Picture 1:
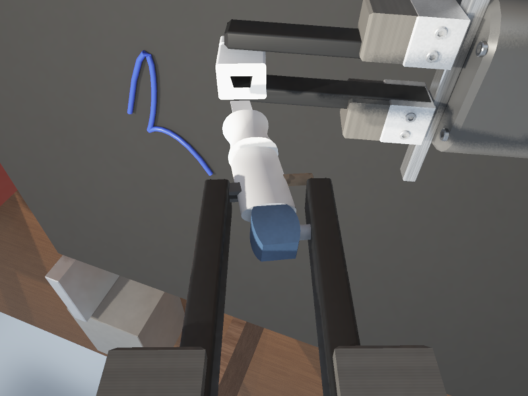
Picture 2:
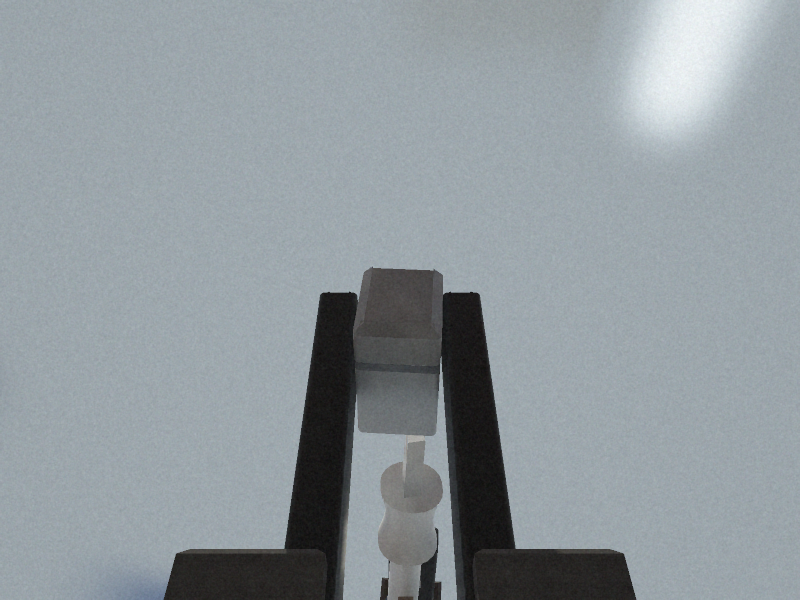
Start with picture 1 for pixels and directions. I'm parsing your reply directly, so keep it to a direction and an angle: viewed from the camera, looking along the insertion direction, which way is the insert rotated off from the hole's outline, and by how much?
clockwise 6°
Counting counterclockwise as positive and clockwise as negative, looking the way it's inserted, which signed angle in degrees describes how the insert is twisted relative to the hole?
-6°
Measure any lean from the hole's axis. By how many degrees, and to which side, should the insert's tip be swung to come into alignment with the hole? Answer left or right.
10 degrees, right
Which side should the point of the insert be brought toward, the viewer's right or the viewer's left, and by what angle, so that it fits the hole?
The viewer's right, 10°
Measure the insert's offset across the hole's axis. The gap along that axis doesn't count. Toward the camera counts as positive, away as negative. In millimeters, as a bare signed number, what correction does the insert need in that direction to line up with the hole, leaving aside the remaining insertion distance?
3.1
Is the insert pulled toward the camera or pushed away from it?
pushed
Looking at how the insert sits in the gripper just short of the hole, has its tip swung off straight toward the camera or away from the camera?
Its tip has swung 3° away from the camera.
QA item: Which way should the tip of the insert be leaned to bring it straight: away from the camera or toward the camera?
The tip should be leaned 3° toward the camera.
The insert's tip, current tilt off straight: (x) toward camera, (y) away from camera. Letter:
y
